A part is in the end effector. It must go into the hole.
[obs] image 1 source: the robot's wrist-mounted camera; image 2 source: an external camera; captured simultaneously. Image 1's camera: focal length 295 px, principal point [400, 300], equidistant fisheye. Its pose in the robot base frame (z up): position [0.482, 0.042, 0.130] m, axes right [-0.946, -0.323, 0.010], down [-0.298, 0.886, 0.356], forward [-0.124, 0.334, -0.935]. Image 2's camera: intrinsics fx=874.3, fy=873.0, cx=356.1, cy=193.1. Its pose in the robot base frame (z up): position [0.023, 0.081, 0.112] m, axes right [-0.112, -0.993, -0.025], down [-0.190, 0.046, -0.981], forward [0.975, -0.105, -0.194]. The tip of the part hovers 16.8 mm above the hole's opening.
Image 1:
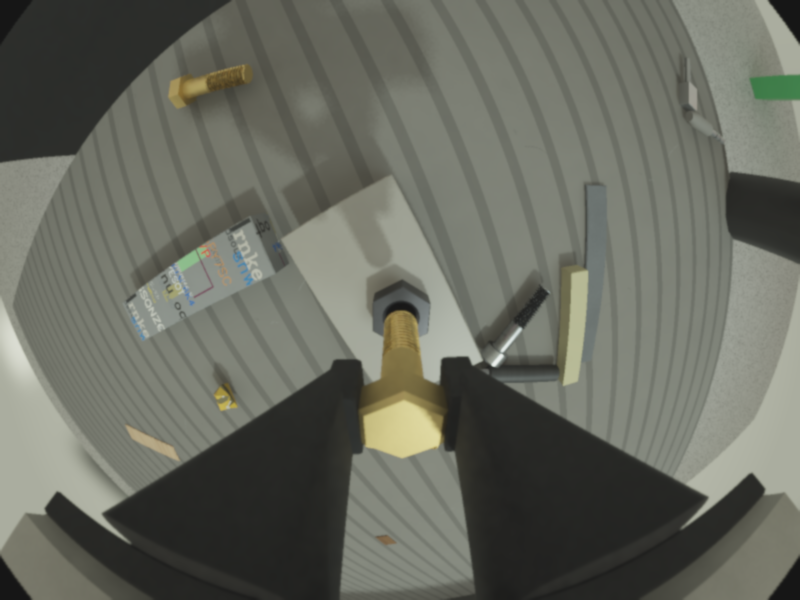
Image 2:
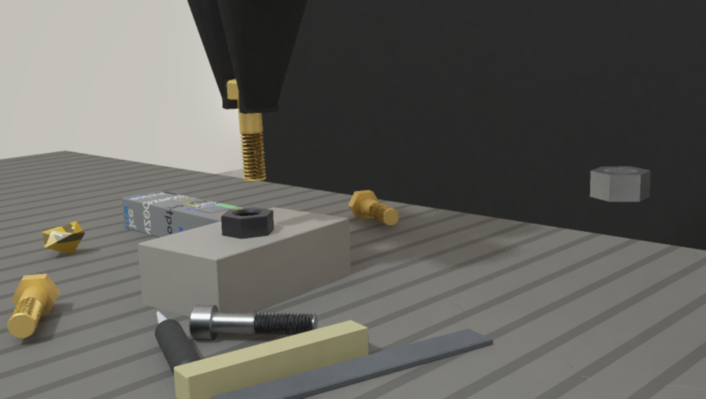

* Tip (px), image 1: [400, 324]
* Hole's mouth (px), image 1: [401, 318]
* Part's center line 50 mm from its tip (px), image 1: [403, 428]
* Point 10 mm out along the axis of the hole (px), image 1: [401, 328]
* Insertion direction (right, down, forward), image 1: [-0.01, -0.36, 0.93]
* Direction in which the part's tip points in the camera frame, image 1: [-0.01, -0.38, 0.93]
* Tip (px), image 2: [254, 179]
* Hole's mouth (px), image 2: [247, 212]
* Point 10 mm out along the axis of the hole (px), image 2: [246, 193]
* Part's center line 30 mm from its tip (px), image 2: [250, 121]
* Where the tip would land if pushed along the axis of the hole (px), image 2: [256, 211]
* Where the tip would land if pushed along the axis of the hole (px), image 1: [400, 307]

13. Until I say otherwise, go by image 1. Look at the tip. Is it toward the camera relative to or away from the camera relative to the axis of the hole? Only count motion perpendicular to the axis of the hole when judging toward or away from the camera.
Toward

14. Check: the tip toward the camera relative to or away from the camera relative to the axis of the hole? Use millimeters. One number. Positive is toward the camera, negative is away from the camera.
4.9

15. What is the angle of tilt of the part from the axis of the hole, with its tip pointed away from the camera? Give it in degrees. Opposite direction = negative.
-1

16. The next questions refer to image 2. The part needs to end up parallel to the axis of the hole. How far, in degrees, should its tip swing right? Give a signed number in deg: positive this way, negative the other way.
-1
